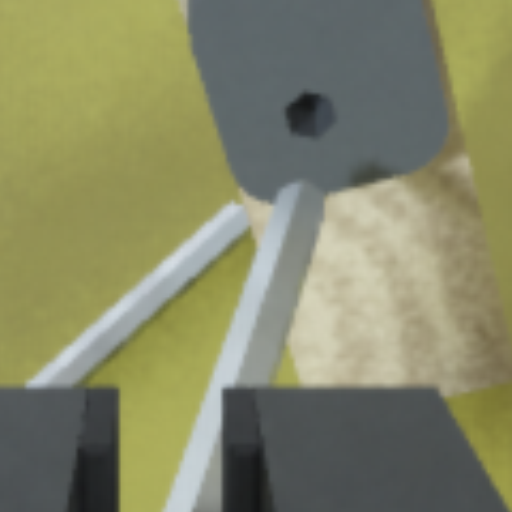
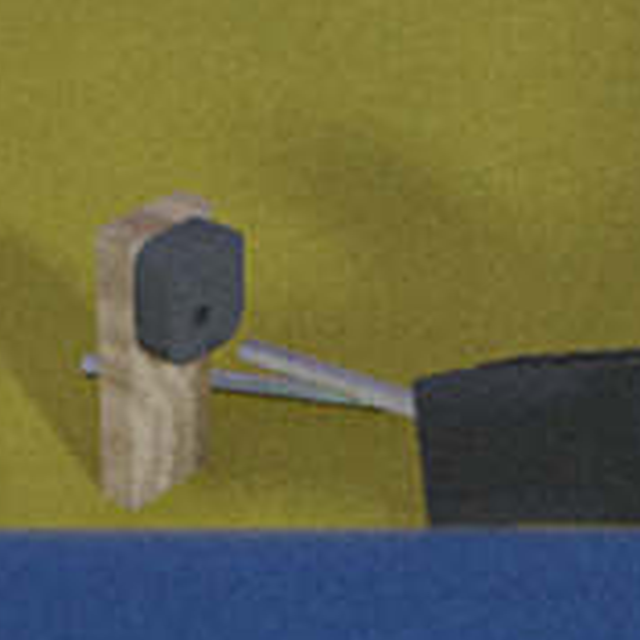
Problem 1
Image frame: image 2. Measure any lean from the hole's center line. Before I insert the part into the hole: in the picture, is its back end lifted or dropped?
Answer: Lifted
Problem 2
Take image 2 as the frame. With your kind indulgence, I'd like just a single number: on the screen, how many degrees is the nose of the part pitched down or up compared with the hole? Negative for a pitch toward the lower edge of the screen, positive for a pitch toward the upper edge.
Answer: -3°
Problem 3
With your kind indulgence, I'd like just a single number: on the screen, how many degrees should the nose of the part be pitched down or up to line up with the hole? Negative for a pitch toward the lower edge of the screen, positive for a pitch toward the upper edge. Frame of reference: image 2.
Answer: +3°
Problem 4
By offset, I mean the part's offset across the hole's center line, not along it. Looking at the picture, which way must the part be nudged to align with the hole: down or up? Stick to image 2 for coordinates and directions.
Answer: Up
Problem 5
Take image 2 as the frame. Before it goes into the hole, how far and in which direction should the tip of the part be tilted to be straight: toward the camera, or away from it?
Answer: 12° toward the camera
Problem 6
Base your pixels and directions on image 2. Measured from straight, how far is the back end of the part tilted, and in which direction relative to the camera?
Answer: 12°, toward the camera
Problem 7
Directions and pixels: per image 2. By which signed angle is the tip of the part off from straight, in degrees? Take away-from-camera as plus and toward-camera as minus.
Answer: +12°
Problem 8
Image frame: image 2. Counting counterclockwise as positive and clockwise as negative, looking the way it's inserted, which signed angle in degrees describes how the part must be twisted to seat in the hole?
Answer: 17°
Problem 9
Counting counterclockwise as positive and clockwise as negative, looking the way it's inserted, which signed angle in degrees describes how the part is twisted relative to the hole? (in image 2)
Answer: -17°
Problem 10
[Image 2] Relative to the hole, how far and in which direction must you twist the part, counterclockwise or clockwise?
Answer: Twist it 17° counterclockwise.
